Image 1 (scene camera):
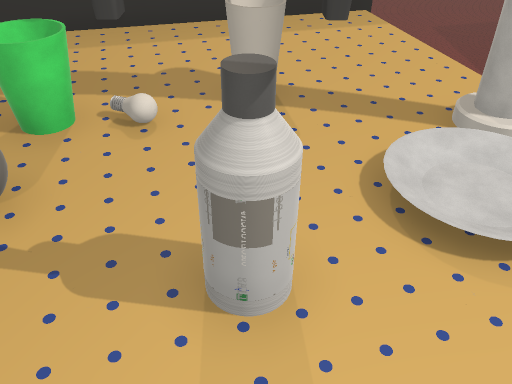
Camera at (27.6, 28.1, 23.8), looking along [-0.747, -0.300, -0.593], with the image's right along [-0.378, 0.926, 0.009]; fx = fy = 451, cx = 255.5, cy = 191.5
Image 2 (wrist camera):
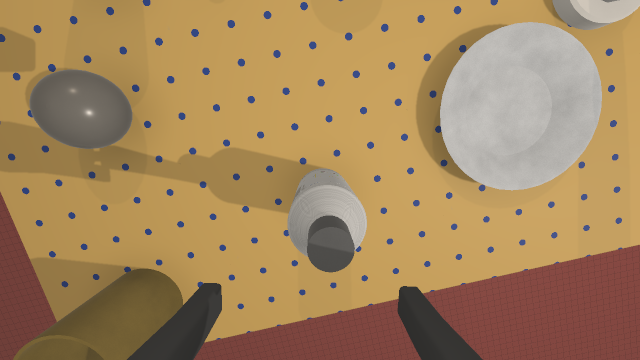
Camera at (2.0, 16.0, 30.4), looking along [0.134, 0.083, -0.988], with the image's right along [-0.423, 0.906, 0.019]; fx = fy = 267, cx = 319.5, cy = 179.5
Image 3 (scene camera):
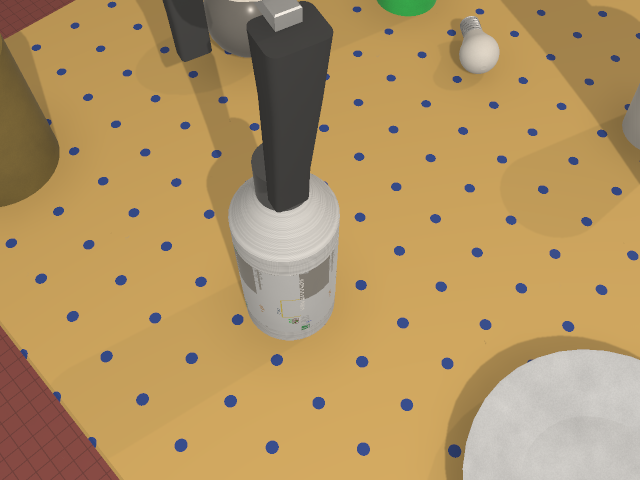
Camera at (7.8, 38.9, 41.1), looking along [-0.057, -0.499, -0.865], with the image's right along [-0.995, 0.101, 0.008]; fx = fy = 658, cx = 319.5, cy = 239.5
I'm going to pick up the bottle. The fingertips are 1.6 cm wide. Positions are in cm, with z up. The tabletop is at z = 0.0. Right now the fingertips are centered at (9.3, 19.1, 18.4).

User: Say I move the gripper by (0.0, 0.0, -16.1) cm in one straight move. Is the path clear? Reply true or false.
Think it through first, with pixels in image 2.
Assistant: Path of the gripper's tip: (310, 299) to (312, 210)
Height above the table: 18.4 cm to 2.2 cm
After 12.4 cm, the body of the gripper hits the bottle at (314, 265).
Answer: false

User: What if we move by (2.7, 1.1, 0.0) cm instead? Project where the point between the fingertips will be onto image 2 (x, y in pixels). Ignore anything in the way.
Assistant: (307, 351)

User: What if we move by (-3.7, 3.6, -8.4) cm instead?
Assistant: (371, 214)
